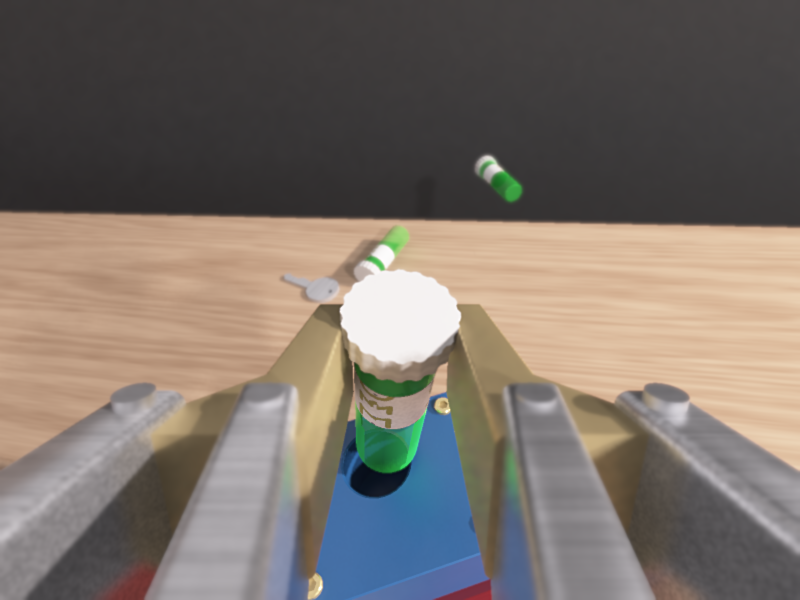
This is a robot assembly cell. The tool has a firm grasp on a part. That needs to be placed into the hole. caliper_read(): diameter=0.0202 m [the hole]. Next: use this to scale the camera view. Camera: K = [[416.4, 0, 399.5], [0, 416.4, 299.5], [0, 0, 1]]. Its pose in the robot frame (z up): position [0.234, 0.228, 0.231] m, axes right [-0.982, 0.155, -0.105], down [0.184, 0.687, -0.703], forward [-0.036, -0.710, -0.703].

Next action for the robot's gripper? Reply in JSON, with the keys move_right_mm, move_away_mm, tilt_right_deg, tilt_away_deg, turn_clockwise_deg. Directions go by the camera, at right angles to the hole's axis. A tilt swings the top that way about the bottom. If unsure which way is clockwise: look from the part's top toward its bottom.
{"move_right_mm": -4.6, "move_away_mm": -2.1, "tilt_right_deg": -8, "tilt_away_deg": 7, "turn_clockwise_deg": 0}
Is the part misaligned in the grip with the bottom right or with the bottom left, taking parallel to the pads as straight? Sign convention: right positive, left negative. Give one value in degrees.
-4
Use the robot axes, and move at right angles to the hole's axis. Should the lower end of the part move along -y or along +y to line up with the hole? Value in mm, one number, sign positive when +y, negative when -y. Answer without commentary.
2.8
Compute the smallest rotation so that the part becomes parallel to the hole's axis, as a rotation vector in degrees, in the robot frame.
[5, 9, 0]
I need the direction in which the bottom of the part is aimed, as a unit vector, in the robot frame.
[0.16, -0.09, -0.98]
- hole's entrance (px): (376,461)
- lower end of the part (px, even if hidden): (386,442)
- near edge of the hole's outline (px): (385,494)
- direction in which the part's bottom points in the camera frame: [-0.07, 0.66, 0.75]
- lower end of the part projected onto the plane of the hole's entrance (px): (388,450)
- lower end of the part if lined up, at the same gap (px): (373,454)
